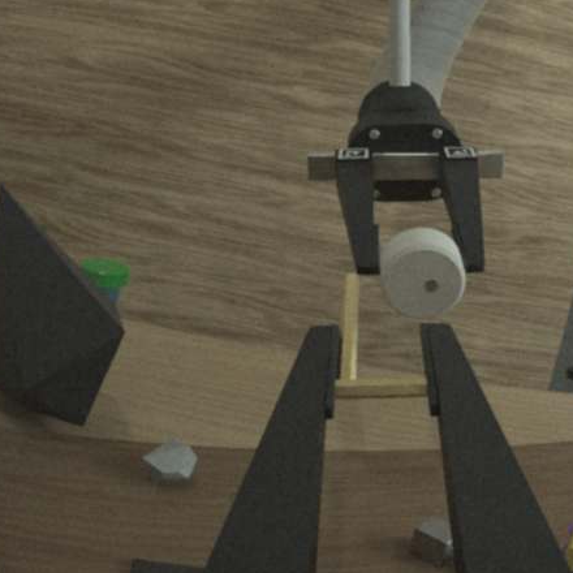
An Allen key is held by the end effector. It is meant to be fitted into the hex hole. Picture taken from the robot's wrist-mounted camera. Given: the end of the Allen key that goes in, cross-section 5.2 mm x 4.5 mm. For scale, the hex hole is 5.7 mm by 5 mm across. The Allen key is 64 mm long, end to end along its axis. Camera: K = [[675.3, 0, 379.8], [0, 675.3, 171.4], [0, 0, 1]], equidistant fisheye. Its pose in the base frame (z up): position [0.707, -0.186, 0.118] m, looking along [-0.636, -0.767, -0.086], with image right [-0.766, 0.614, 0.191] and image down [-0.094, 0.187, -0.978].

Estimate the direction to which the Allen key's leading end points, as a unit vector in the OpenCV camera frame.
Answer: [-0.01, -0.34, 0.94]
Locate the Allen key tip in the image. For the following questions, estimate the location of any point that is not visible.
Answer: (351, 278)
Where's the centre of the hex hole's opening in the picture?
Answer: (431, 286)
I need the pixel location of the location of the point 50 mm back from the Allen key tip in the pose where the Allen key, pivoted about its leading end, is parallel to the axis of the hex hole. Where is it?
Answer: (347, 362)
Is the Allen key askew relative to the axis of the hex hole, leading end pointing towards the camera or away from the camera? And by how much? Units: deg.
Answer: Towards, 1°
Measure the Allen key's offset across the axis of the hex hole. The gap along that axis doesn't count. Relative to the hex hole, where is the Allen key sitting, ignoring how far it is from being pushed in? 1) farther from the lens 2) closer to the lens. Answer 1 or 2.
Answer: 2
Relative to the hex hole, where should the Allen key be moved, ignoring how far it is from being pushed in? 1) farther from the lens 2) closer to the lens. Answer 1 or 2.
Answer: 1
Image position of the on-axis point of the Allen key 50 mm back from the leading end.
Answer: (346, 365)
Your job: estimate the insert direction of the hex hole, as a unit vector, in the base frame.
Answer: [-0.56, -0.79, 0.24]
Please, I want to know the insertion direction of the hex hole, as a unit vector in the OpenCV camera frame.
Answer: [-0.01, -0.33, 0.94]
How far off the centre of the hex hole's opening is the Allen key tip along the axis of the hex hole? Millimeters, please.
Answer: 9.5 mm
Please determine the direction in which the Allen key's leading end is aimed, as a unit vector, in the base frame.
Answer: [-0.56, -0.79, 0.25]
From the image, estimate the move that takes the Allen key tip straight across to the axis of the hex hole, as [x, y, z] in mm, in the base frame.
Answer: [-24.5, 16.5, -2.7]
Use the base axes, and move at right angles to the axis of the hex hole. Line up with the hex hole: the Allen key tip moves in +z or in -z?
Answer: -z
